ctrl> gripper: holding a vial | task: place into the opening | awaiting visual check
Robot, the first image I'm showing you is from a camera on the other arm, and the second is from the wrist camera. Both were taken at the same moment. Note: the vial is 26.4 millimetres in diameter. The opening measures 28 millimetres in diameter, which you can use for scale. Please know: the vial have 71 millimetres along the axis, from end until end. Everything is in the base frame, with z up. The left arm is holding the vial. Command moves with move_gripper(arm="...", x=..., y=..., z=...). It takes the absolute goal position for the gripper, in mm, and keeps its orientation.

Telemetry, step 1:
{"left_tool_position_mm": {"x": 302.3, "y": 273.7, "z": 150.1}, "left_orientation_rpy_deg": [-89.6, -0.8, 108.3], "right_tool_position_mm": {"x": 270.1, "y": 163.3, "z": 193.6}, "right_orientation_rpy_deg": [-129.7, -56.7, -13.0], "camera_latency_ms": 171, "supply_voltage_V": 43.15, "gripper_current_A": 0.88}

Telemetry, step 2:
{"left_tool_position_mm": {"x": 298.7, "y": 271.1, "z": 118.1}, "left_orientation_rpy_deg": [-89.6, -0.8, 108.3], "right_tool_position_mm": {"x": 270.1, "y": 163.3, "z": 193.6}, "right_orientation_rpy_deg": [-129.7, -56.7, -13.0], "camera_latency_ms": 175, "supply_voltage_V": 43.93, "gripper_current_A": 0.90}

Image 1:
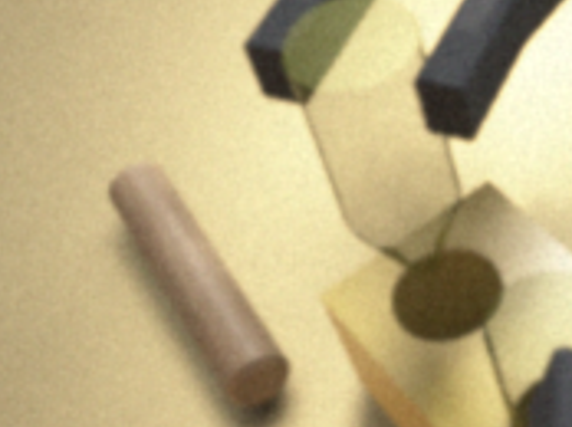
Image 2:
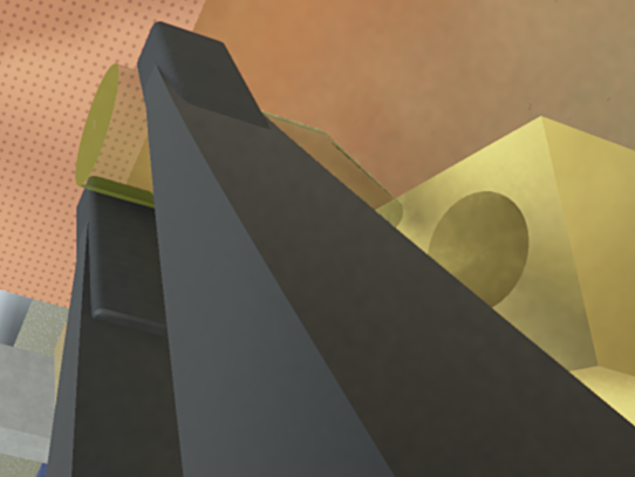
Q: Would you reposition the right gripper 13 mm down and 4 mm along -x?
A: move_gripper(arm="right", x=266.1, y=163.3, z=180.6)
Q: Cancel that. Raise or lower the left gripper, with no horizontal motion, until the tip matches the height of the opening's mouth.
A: move_gripper(arm="left", x=298.7, y=271.1, z=99.4)
